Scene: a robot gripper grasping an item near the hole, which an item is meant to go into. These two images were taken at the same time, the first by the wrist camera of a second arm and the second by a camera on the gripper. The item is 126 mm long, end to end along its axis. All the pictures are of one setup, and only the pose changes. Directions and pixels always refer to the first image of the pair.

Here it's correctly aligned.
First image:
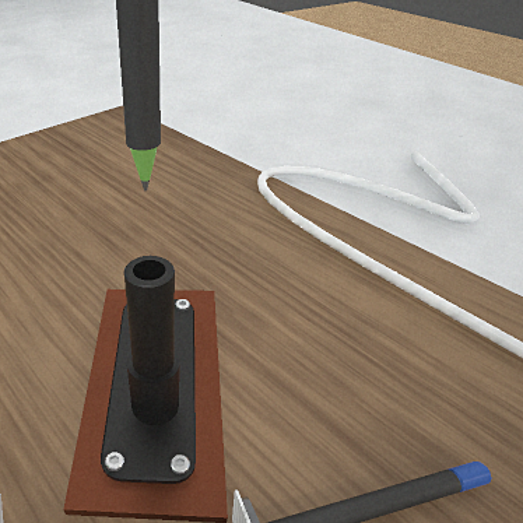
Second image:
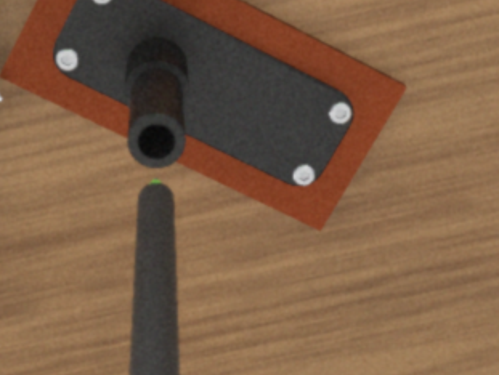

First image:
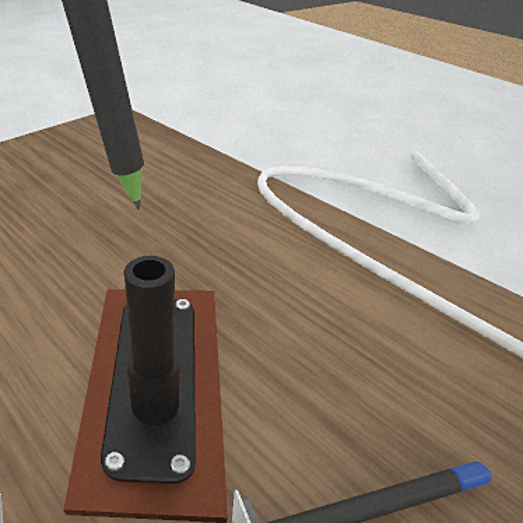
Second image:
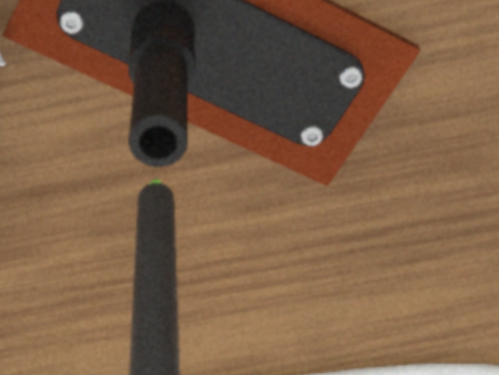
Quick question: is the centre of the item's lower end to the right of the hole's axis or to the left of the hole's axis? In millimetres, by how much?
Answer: left, 1.9 mm
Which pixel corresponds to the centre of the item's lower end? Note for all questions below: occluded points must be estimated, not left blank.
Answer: (138, 208)
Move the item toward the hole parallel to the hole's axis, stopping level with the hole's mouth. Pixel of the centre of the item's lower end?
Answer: (142, 271)
